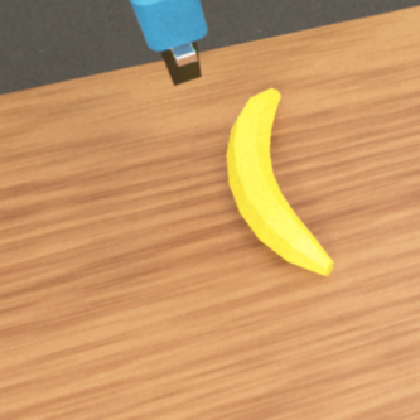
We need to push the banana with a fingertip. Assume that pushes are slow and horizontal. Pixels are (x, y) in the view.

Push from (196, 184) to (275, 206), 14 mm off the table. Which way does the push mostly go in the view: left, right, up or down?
right

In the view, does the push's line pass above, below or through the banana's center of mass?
Below it

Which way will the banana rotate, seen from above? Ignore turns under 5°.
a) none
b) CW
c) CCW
c
